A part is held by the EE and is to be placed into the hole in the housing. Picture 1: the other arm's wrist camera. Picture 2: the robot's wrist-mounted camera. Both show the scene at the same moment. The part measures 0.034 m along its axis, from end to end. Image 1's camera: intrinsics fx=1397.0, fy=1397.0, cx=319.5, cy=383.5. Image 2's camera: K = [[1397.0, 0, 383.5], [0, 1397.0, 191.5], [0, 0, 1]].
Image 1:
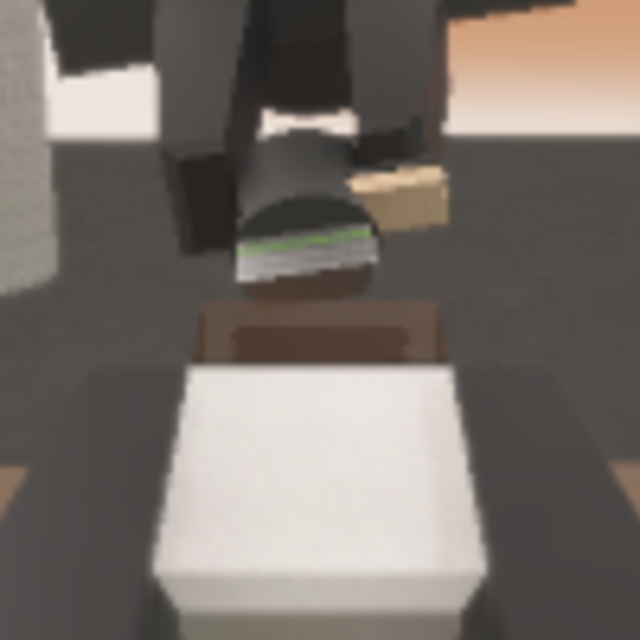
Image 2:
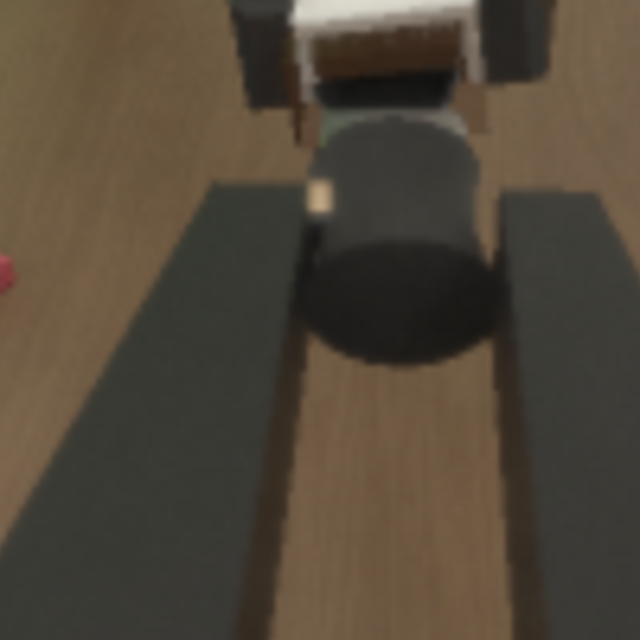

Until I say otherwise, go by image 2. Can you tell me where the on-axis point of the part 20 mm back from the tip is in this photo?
[397, 219]
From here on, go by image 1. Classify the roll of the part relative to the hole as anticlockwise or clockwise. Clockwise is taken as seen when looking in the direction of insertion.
clockwise
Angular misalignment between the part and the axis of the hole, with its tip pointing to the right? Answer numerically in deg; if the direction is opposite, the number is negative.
3
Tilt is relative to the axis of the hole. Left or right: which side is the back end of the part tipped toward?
Left
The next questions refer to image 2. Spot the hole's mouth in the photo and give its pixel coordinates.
[386, 97]
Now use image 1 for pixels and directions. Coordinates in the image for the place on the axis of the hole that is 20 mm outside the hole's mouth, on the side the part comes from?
[320, 270]
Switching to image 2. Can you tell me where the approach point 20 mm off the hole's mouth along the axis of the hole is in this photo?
[381, 179]
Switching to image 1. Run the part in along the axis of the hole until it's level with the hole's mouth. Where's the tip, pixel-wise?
[309, 338]
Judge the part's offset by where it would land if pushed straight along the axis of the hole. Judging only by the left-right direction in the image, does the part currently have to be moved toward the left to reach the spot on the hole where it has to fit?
No
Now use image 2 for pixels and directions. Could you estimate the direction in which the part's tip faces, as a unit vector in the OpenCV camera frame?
[-0.02, -0.45, 0.89]
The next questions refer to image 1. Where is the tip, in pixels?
[309, 287]
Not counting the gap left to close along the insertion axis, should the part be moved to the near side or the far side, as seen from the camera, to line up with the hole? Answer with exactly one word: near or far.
far
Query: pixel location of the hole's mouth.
[320, 353]
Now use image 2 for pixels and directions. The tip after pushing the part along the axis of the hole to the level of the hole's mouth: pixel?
[393, 83]
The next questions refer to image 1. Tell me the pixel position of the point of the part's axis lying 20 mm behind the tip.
[302, 217]
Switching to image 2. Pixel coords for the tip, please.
[391, 127]
